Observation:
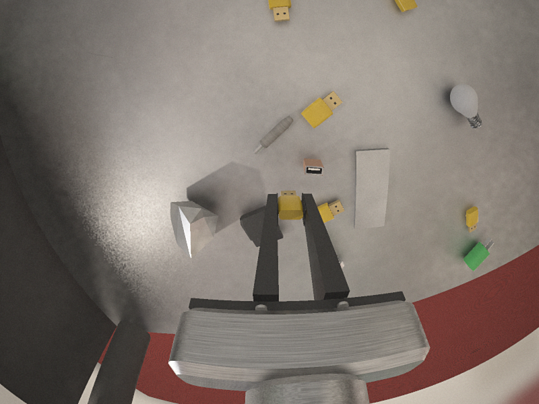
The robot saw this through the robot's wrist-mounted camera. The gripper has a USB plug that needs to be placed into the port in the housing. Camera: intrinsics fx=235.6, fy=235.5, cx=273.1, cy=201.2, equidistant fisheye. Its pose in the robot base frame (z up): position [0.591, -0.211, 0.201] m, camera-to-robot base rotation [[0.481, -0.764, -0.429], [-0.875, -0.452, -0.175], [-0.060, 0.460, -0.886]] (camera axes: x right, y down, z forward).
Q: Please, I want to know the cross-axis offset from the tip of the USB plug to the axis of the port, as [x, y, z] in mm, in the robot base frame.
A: [25.0, -9.9, 0.0]
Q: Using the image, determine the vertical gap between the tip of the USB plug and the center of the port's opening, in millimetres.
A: 7.7 mm
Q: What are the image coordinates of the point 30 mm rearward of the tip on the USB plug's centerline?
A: (290, 212)
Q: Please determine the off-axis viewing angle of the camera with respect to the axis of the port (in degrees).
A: 21°
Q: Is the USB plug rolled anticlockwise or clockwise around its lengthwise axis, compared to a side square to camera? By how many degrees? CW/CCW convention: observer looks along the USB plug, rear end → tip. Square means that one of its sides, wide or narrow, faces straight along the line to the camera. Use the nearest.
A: Clockwise, 8°
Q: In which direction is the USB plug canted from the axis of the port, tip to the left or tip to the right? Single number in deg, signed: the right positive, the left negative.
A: -3
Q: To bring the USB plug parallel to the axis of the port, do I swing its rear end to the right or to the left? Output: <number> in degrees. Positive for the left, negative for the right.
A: 3
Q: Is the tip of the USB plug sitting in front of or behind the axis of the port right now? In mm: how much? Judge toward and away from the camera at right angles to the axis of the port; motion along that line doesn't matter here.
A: Behind, 13.6 mm
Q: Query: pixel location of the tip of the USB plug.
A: (288, 193)
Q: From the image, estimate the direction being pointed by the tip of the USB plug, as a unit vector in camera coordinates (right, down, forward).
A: [-0.01, -0.49, 0.87]
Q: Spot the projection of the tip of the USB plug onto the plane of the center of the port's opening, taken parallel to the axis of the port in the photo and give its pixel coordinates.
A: (288, 189)
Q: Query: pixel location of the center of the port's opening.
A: (314, 170)
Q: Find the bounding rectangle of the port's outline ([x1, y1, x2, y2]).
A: [306, 167, 322, 174]
